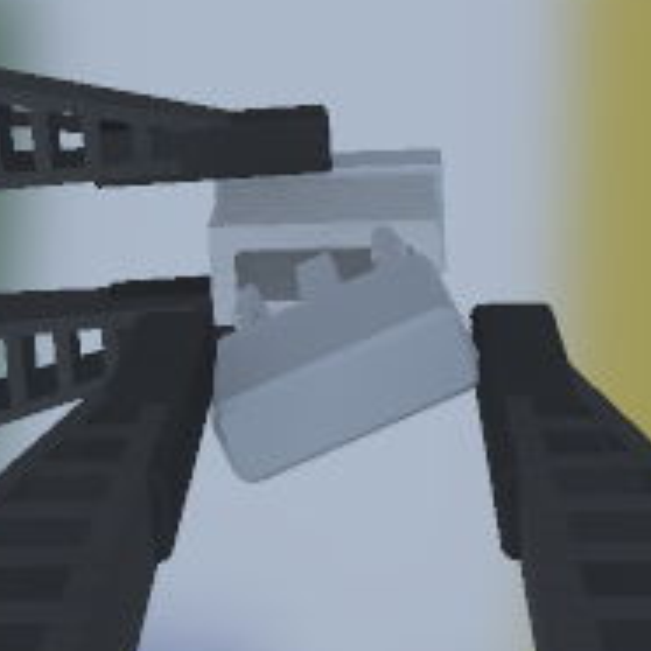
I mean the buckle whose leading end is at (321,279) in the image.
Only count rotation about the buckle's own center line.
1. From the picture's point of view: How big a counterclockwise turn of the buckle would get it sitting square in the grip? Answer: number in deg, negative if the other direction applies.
-21
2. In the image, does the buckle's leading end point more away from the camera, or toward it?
away
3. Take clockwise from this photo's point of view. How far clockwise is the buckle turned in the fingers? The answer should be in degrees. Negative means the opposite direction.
-21
